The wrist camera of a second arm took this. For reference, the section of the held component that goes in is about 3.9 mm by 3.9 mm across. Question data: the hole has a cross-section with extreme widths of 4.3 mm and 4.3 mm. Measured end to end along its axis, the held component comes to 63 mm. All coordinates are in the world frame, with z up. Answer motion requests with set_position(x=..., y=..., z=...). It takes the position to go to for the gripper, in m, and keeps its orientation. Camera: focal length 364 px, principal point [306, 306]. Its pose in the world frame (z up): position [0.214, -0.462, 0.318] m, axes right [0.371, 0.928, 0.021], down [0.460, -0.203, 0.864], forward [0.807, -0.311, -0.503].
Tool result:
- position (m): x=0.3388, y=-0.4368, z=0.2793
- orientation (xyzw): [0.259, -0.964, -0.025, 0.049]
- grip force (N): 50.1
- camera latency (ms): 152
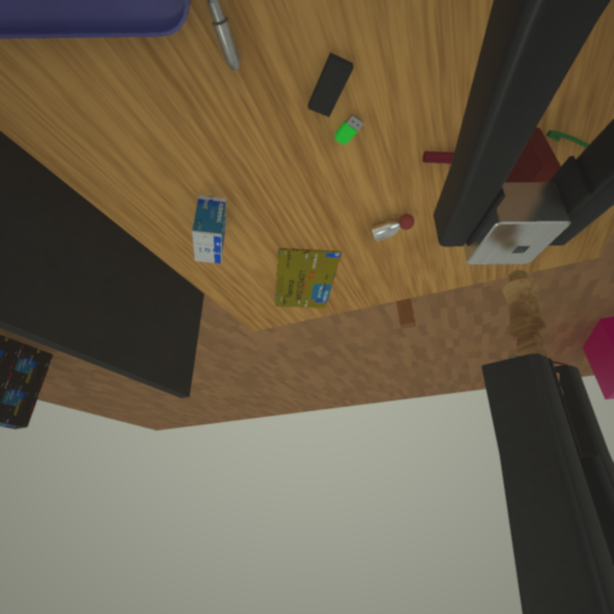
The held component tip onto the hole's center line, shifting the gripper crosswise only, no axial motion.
set_position(x=0.3324, y=-0.4352, z=0.2800)
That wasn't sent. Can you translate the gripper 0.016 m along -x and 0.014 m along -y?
set_position(x=0.3228, y=-0.4508, z=0.2793)
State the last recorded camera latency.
152 ms
